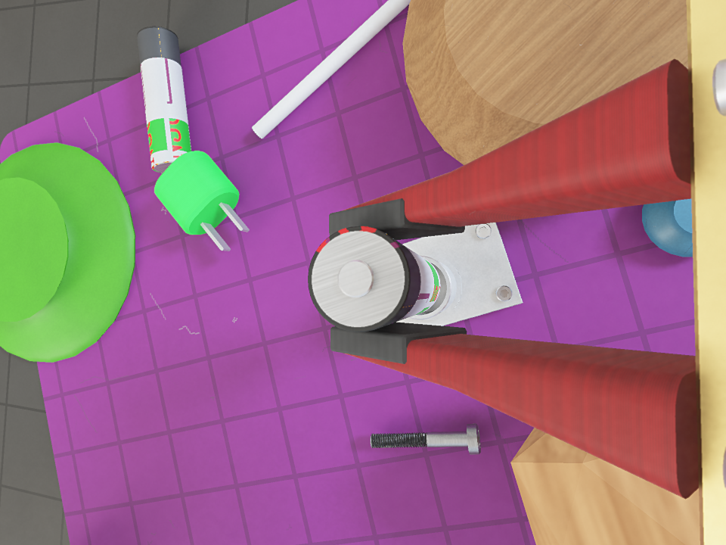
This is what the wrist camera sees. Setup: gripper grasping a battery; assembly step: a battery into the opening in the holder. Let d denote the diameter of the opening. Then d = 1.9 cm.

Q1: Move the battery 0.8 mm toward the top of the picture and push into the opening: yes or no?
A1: No. That move goes the wrong way. Shift the battery 0.8 mm toward the bottom of the picture. Then slide it straight in.
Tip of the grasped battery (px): (410, 285)
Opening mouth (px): (419, 287)
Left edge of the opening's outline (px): (392, 287)
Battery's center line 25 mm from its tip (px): (396, 283)
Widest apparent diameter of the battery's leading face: 59 px
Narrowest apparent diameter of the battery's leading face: 59 px
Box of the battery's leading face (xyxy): [381, 255, 440, 314]
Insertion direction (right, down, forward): [0.27, 0.03, 0.96]
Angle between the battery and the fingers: 54 degrees
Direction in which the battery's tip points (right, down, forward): [0.25, 0.04, 0.97]
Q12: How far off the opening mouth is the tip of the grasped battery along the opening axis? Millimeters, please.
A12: Can't tell exactly when looking along the axis: probably 4 to 21 mm. A side view would help.
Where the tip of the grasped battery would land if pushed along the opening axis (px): (418, 285)
